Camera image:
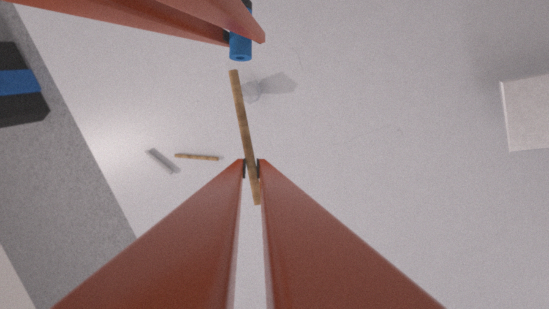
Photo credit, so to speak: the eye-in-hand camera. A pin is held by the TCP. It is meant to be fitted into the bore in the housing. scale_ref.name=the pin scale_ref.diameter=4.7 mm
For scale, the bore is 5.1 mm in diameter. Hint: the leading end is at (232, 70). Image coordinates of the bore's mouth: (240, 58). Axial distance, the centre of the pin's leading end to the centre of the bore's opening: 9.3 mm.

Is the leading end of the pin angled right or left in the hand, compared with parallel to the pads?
left
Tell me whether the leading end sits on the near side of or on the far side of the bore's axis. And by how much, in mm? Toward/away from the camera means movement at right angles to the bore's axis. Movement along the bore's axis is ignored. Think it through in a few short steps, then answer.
Leading end at (232, 70), bore at (240, 58)
Gap along the axis ≈ 9.3 mm
Pushed straight in, it lands at (233, 51)
Its miss has a component of 5.8 px to the near side
Scale that way ≈ 0.64 px/mm
Offset = 5.8 / 0.64 = 9.1 mm
So: 9.1 mm to the near side
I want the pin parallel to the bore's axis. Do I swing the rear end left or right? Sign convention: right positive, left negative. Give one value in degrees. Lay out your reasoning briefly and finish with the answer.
Leading end at (232, 70)
50 mm back along its center line: (252, 170)
If it were straight, that would be at (232, 172)
The difference has a component of 20.2 px right
At about 2.04 px/mm, that's 20.2 / 2.04 = 9.9 mm
Its rear end leans asin(9.9 / 50) = 11° that way, so its leading end points left
So: -11
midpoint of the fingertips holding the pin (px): (251, 163)
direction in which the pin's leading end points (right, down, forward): [-0.19, -0.98, -0.02]
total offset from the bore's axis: 9.8 mm
